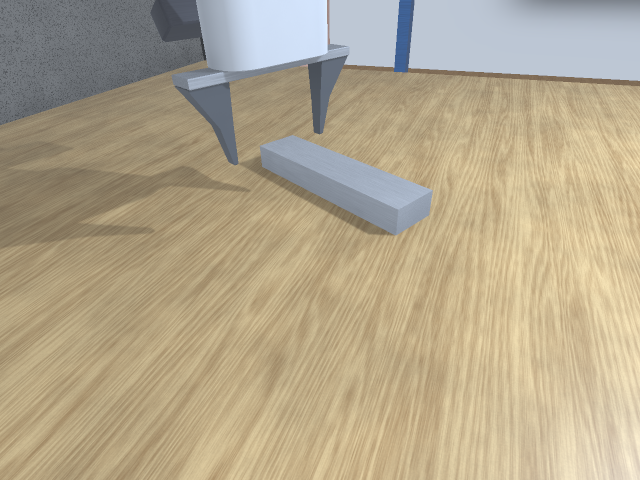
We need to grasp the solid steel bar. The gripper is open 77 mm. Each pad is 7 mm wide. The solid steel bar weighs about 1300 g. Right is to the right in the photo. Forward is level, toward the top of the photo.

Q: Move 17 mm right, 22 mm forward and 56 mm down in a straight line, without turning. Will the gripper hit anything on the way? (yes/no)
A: yes
